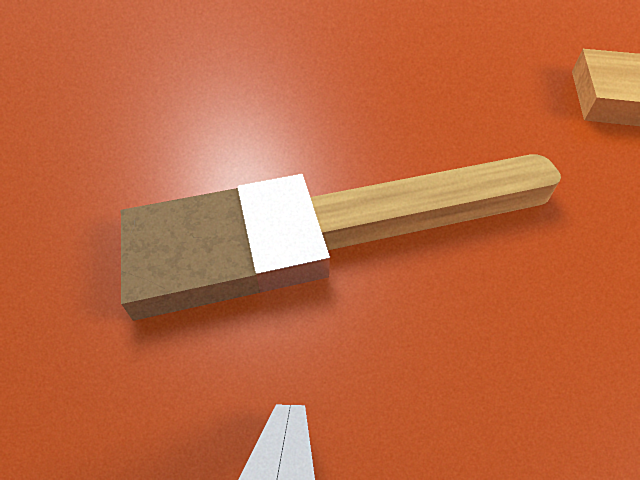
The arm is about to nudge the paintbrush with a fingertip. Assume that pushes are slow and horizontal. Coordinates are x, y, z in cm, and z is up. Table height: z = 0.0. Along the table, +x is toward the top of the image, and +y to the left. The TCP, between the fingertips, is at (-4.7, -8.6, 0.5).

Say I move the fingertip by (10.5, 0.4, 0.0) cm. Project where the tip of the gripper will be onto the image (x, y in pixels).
(291, 167)

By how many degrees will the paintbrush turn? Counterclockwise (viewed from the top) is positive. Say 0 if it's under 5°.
-31
